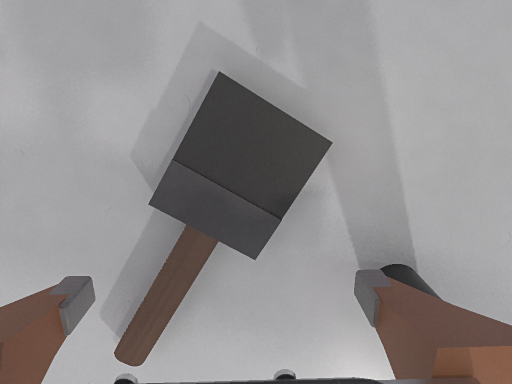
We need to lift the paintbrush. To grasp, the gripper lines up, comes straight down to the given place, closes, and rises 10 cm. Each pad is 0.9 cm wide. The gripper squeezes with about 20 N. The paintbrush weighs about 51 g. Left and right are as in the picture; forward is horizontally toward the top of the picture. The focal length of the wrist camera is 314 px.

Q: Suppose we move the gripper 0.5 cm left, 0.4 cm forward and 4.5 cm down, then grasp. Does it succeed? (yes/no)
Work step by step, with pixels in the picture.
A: Open fingertips: [123, 231] and [317, 227]
Their height above the table: 0.6 cm
Way in: clear.
The fingers overlap it by 0.7 cm from their tips.
Width at the pads: 5.1 cm
Once gripped, the pads press on it about 20° from head-on.
Weight: about 51 g
Center of mass: [211, 216], 1.0 cm horizontally from the middle of where it's gripped
The pads can hold that.
Answer: yes
